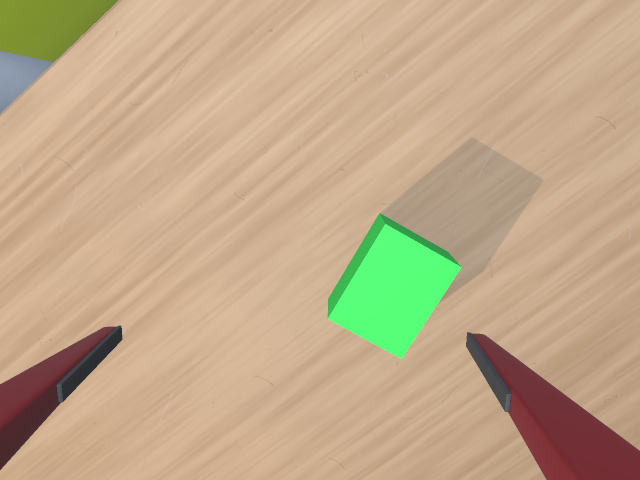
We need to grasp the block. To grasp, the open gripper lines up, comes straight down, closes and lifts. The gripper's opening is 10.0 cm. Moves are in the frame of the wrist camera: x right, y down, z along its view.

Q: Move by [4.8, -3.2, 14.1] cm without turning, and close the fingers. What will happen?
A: It slips out as the fingers close.

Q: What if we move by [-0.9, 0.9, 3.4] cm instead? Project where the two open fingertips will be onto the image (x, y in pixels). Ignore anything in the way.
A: [133, 340] and [414, 345]

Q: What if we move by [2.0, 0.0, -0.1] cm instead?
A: [189, 333] and [537, 340]

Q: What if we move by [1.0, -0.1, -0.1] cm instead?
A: [156, 330] and [503, 336]

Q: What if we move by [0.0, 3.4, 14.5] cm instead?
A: [217, 348] and [395, 351]
